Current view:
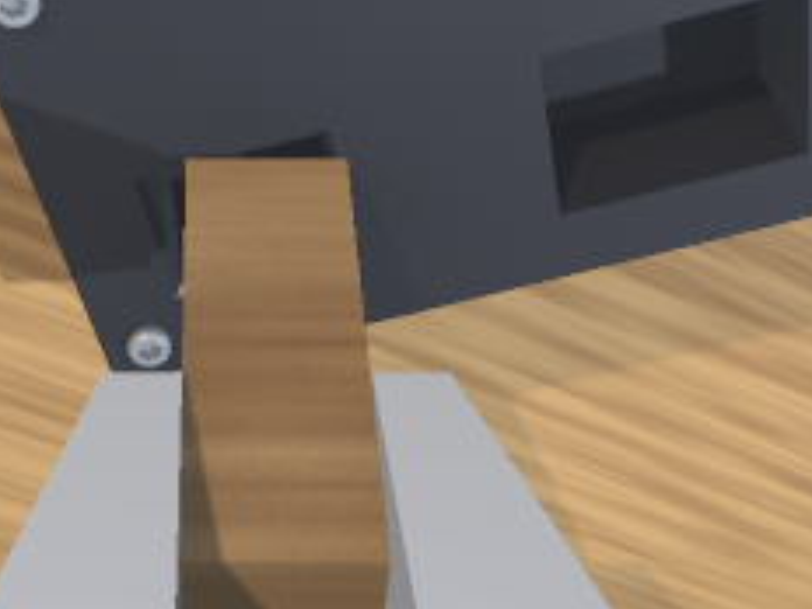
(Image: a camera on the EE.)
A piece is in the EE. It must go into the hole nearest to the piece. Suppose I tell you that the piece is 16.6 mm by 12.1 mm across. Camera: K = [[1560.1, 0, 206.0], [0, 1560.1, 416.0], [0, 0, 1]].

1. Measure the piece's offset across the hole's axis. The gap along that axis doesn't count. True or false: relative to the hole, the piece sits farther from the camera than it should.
False
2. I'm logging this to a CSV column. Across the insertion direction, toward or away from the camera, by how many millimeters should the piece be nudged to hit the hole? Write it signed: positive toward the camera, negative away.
-1.6
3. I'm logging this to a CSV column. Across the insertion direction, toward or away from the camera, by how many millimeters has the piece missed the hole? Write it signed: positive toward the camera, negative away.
1.6
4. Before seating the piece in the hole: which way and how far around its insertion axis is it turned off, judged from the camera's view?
clockwise 15.0°
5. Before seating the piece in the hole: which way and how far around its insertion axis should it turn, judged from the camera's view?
counterclockwise 15.0°
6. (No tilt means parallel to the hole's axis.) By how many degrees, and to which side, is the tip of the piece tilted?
3.8° to the right
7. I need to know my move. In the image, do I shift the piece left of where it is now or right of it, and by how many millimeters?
Left of it, 1.8 mm
